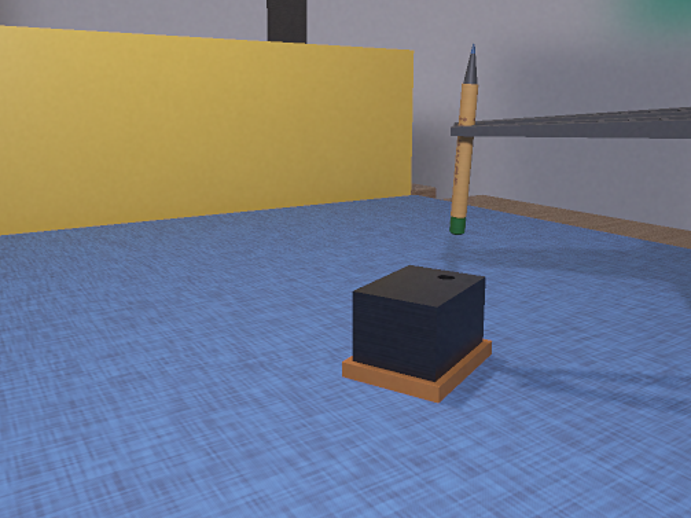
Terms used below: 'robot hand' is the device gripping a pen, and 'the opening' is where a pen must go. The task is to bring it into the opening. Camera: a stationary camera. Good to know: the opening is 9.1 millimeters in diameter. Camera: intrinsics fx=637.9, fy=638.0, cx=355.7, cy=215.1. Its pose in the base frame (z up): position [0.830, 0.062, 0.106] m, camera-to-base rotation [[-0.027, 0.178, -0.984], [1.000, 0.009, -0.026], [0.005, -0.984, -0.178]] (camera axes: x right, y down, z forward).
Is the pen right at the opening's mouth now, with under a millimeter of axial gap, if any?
no

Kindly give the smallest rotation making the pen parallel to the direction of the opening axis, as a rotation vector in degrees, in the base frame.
[3, -3, 0]
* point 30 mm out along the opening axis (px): (447, 222)
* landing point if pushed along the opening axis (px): (455, 277)

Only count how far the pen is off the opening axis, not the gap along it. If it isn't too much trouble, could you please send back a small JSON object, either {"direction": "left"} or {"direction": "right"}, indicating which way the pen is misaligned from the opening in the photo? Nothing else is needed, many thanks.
{"direction": "right"}

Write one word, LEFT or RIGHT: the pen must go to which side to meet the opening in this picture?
LEFT
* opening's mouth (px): (446, 277)

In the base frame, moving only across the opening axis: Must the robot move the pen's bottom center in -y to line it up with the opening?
yes

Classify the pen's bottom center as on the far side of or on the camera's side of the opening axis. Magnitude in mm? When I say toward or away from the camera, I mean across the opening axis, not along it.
Can't tell exactly from this view: probably between 3.0 mm to the camera's side and 8.0 mm to the far side. I'd look again from closer, or from another side.

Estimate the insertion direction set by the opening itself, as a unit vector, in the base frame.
[0.00, 0.00, -1.00]
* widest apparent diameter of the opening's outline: 17 px
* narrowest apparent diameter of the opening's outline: 5 px

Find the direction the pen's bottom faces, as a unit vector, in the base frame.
[-0.06, -0.05, -1.00]

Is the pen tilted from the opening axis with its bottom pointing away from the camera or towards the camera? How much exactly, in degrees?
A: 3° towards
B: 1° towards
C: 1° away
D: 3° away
D

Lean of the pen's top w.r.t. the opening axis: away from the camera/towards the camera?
towards
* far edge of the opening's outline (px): (446, 274)
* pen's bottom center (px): (456, 233)

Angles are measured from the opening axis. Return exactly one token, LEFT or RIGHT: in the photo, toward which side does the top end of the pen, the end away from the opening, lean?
RIGHT

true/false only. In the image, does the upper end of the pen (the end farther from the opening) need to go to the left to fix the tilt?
true
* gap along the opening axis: 24.1 mm
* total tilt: 4°
